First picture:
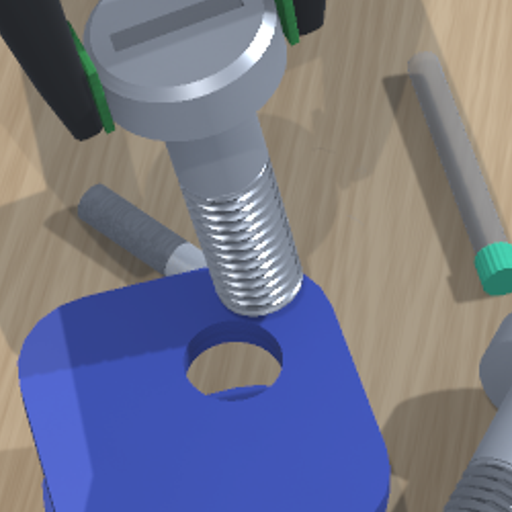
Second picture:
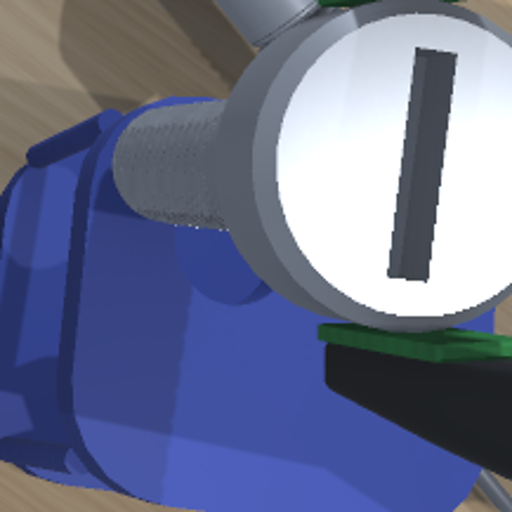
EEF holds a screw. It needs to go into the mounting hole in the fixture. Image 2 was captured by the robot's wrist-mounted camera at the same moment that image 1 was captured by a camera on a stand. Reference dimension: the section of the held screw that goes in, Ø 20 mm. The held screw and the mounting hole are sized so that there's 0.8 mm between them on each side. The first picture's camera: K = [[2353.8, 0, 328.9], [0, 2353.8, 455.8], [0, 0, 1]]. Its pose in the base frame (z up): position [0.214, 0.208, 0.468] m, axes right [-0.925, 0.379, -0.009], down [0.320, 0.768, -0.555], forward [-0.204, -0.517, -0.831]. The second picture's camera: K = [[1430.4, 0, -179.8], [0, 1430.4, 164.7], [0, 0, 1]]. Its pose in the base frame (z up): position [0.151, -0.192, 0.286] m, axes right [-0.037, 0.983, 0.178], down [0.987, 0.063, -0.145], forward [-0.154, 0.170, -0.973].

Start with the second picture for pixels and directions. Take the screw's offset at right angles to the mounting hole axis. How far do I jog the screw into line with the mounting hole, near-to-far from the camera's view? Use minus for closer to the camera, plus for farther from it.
+10 mm
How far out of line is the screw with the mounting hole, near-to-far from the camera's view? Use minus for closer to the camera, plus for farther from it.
-10 mm
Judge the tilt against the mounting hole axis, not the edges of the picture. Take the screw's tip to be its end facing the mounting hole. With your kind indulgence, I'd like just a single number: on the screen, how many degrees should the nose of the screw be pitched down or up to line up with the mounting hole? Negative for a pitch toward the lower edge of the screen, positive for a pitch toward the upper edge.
-7°
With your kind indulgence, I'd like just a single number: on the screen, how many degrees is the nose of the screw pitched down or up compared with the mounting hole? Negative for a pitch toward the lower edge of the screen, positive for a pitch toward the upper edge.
+7°
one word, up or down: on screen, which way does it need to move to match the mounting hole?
down
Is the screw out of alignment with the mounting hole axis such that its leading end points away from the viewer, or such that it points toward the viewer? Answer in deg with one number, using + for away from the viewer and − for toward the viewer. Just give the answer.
6
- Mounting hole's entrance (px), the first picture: [233, 360]
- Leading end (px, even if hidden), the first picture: [260, 282]
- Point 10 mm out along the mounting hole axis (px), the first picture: [231, 332]
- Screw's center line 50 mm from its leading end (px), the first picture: [211, 131]
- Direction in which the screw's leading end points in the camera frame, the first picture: [0.17, 0.55, 0.82]
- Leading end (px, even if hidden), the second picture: [166, 165]
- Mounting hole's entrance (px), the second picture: [233, 242]
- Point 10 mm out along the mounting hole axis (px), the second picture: [260, 237]
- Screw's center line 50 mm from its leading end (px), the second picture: [296, 165]
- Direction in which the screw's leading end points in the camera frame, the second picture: [-0.11, 0.00, 0.99]
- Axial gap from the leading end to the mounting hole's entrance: 5 mm
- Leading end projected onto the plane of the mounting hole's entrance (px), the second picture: [155, 169]
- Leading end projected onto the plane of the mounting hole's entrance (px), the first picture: [260, 295]
